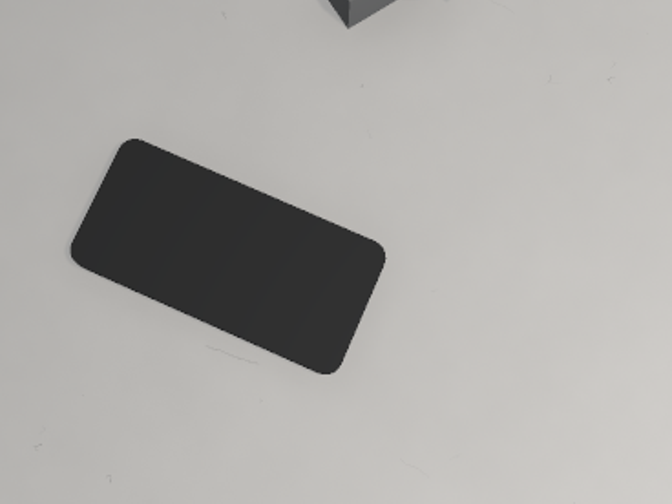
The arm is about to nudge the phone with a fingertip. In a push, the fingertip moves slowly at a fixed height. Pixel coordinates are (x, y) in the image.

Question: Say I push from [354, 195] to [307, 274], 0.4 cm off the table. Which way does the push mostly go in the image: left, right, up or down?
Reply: down

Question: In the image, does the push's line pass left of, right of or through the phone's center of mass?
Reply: Right of it

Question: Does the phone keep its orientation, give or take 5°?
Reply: No
